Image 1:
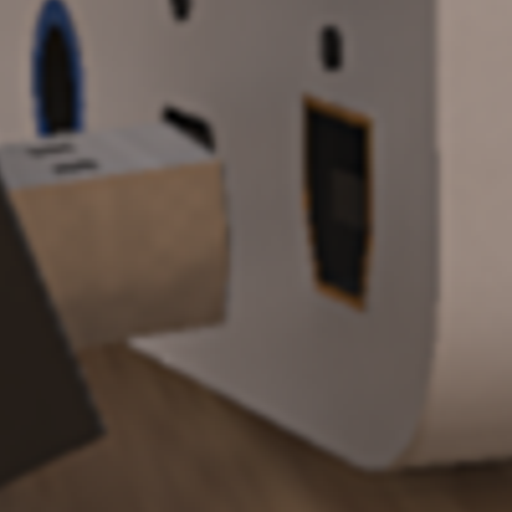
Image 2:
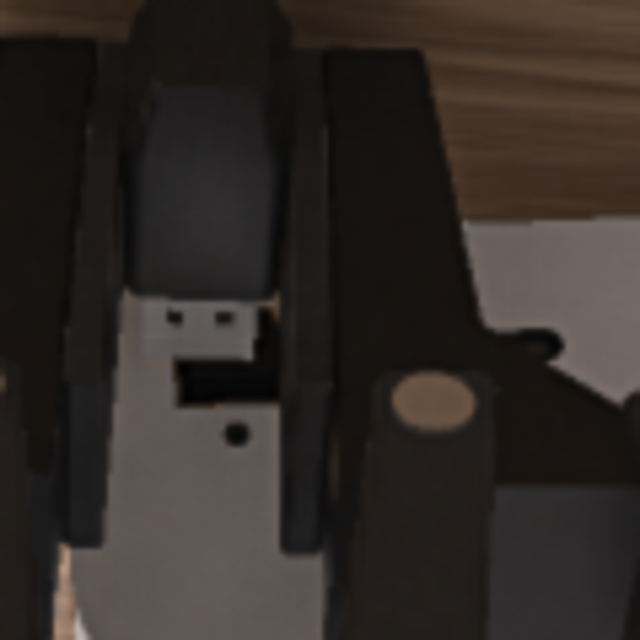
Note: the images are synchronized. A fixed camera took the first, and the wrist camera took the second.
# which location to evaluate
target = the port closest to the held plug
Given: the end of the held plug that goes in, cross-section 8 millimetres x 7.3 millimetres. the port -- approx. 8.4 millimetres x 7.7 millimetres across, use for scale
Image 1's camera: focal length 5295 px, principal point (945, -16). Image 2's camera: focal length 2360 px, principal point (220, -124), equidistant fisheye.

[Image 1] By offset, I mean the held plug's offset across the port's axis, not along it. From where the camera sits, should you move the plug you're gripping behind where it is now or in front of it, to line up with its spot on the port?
Behind
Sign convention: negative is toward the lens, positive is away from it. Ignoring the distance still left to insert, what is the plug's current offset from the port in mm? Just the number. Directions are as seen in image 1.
-3
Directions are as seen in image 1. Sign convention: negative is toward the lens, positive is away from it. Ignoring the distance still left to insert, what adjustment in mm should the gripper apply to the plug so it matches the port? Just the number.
3
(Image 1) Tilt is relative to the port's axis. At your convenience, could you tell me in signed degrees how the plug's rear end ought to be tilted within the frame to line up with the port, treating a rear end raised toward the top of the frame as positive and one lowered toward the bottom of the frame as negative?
+4°
